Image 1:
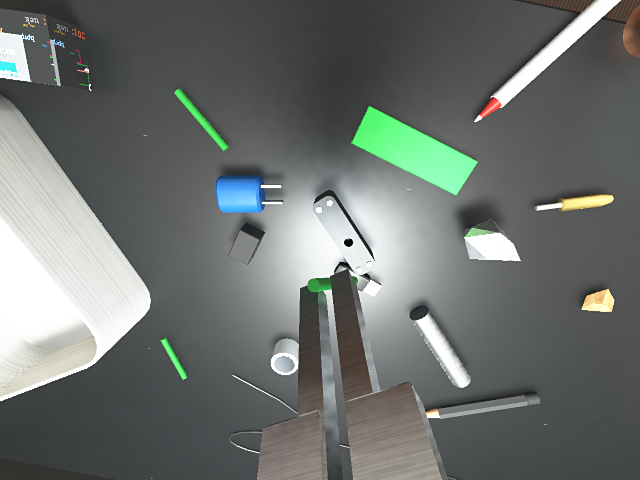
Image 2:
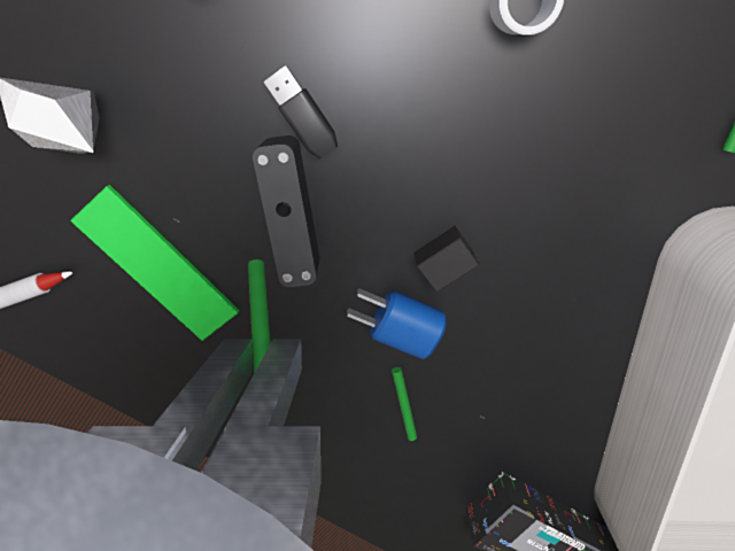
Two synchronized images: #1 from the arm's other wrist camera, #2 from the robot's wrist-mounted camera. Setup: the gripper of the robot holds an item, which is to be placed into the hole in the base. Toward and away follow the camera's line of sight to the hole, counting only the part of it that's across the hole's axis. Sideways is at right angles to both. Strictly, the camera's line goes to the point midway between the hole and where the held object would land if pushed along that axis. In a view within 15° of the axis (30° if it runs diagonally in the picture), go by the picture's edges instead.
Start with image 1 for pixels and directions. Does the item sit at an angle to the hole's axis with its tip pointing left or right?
right

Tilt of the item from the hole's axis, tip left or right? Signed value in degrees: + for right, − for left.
19

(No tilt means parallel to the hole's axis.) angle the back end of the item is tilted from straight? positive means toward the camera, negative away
+28°

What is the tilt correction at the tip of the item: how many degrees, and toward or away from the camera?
28° toward the camera
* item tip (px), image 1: (353, 281)
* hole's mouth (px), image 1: (348, 242)
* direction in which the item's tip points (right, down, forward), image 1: [0.43, 0.09, 0.90]
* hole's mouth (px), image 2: (283, 209)
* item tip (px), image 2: (256, 264)
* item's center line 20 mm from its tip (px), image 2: (259, 314)
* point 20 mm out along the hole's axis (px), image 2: (276, 224)
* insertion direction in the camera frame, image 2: [0.00, -0.42, 0.91]
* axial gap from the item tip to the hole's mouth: 61.8 mm
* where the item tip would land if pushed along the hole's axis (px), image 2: (282, 210)
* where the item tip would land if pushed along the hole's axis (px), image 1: (349, 241)

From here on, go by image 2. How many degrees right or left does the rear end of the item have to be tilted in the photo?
23° left.

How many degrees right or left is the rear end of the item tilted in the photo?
23° right.
